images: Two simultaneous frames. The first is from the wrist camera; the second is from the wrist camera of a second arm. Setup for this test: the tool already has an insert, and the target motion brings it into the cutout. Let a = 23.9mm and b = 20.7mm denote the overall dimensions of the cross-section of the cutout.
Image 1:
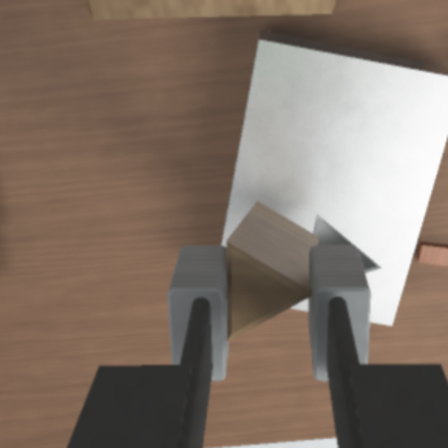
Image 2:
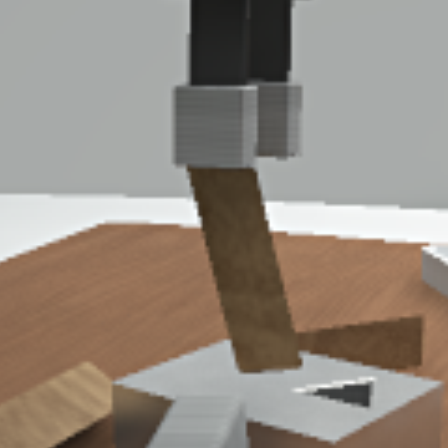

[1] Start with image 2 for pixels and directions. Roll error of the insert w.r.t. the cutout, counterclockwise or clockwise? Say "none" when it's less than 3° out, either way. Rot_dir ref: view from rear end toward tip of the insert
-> Counterclockwise

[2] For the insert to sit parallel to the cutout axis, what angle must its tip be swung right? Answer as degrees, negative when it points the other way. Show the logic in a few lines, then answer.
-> Tip at (280, 365)
50 mm back along its center line: (235, 181)
If it were straight, that would be at (281, 177)
The difference has a component of 46.4 px left
At about 3.92 px/mm, that's 46.4 / 3.92 = 11.8 mm
Its rear end leans asin(11.8 / 50) = 14° that way, so its tip points right
=> -14

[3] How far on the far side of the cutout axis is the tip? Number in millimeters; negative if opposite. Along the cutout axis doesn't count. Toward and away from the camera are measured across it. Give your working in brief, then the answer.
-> Image 2: tip at (280, 365), cutout at (345, 391)
Image 1: tip at (277, 235), cutout at (332, 259)
Let g be the gap along the axis, d the offset away from image 2's camera, and s the offset to the right in image 2
s ≈ -17.8 mm
In image 2 it looks 6.6 mm out along the axis: 0.94 g + 0.33 d + 0.01 s = 6.6
In image 1 it looks -13.5 mm across the axis (right is positive): 0.98 d + 0.2 s = -13.5
Solving: g = 10.8 mm, d = -10.1 mm
=> -10.1

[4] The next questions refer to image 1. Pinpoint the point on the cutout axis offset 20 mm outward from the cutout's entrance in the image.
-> (338, 289)

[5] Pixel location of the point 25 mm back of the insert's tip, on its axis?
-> (271, 251)

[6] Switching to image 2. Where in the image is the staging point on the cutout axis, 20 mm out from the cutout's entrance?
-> (347, 321)

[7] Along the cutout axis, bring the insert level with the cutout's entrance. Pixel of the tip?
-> (280, 403)

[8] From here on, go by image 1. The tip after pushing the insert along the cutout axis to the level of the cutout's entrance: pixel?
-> (277, 221)

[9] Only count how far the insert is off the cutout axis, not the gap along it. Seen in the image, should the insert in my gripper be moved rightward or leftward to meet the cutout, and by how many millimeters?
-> Rightward, 14.7 mm
